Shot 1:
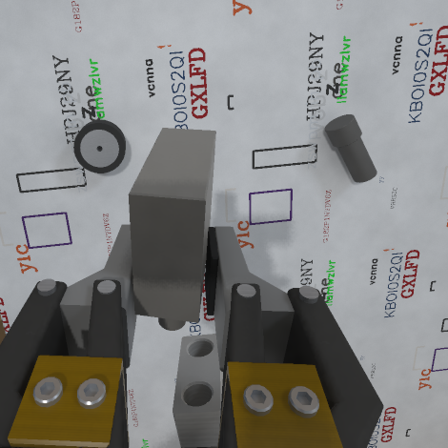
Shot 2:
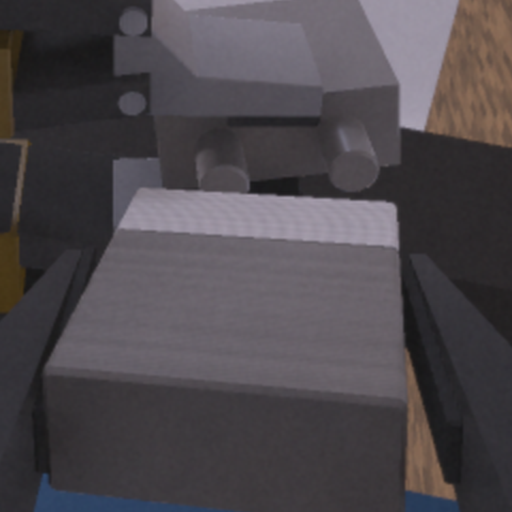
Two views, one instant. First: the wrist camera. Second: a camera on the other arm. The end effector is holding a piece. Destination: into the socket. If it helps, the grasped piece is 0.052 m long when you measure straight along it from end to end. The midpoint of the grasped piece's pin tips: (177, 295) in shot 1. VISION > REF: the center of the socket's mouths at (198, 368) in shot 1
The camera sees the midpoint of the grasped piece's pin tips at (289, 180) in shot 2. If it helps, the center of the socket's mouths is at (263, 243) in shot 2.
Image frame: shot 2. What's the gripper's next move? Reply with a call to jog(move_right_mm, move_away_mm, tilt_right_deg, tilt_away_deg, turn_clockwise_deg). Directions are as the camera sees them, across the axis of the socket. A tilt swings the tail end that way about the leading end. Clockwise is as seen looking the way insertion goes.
jog(-2.2, -2.1, 15, 11, -4)
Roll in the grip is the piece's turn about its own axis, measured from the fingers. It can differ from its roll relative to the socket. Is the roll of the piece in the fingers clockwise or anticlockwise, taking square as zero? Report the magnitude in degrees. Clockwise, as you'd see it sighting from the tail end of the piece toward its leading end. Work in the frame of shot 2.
Clockwise, 7°
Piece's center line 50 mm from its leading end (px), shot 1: (179, 163)
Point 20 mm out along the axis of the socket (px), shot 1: (188, 319)
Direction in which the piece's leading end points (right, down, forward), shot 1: [0.00, 0.87, 0.48]
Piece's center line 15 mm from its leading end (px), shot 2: (277, 132)
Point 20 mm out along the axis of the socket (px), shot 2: (275, 187)
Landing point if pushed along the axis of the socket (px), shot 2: (275, 259)
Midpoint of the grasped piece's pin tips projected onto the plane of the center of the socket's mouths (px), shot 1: (192, 365)
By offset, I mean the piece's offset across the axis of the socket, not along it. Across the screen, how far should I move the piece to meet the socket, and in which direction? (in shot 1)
2.1 mm to the right
